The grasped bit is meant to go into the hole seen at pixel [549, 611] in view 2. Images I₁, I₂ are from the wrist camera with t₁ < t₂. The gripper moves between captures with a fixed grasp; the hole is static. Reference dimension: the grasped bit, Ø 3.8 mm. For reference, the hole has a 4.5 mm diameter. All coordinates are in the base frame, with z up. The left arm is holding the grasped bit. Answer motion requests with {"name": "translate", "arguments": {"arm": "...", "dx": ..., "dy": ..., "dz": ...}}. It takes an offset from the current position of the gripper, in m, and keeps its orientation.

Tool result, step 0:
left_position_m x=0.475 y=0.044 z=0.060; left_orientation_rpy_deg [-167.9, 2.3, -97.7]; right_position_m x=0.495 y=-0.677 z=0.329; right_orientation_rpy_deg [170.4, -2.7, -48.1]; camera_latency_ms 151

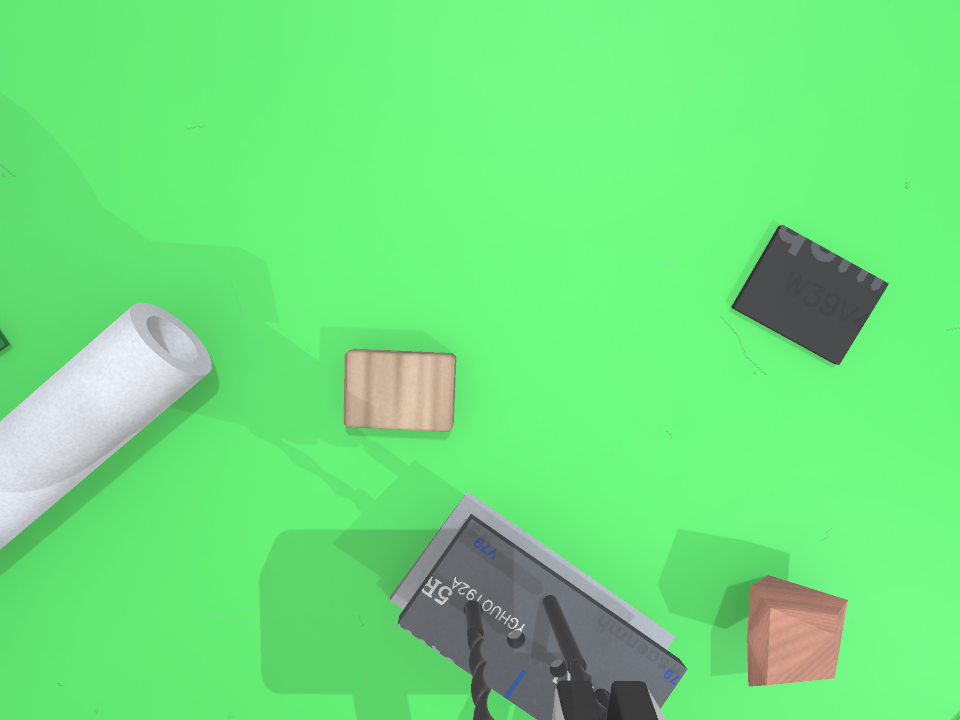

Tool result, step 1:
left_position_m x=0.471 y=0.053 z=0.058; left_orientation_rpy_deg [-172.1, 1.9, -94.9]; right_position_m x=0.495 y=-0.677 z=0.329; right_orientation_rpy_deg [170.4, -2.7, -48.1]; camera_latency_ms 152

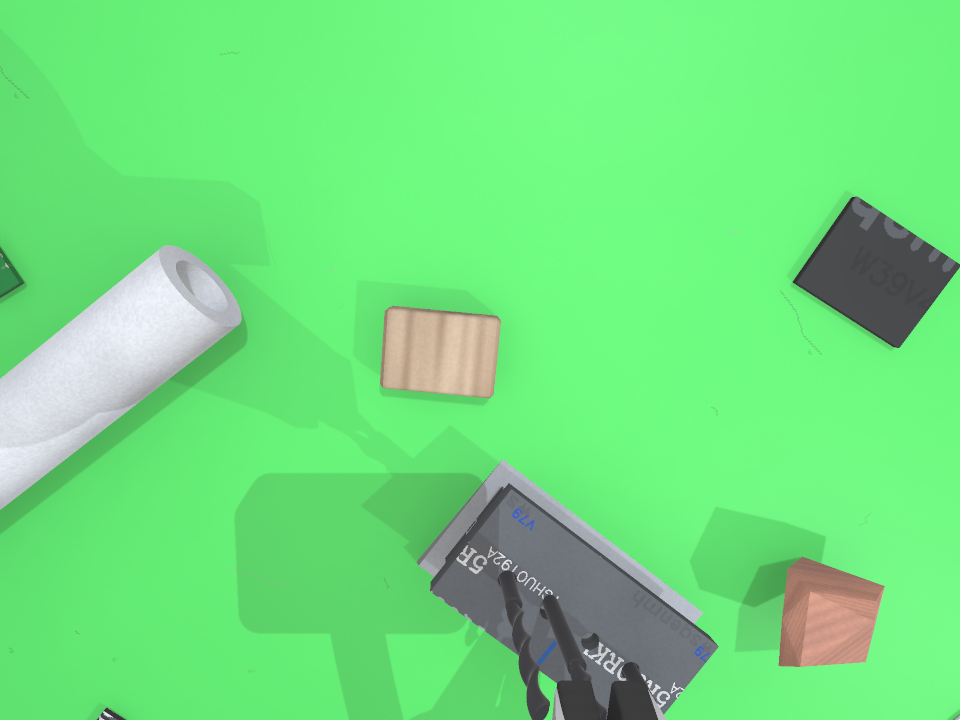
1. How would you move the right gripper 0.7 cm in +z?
{"name": "translate", "arguments": {"arm": "right", "dx": 0.000, "dy": 0.000, "dz": 0.007}}
